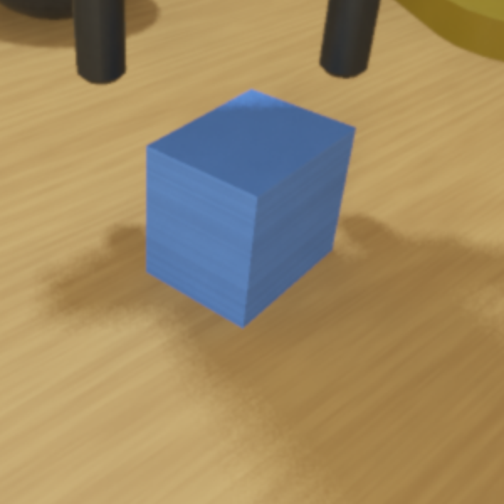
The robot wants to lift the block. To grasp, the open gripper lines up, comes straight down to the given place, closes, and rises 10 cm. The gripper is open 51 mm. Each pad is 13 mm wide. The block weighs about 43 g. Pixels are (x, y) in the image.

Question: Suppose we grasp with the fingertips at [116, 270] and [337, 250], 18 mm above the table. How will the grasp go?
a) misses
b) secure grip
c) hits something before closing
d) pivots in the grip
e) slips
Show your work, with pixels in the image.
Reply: Way in: clear.
The fingers overlap it by 19 mm from their tips.
They meet a corner or a slope.
That's too steep for friction to hold.
Answer: e
